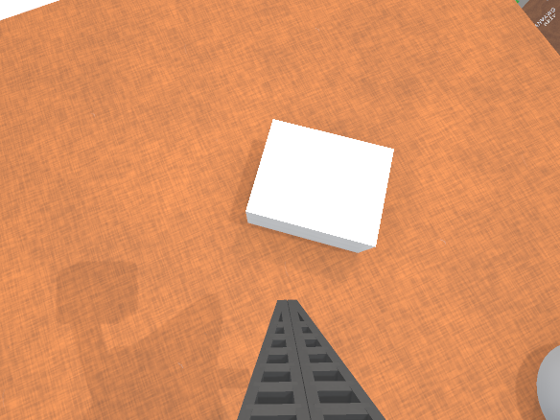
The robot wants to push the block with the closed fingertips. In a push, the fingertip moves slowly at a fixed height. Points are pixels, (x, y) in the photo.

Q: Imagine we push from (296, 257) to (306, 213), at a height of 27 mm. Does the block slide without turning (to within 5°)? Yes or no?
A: Yes
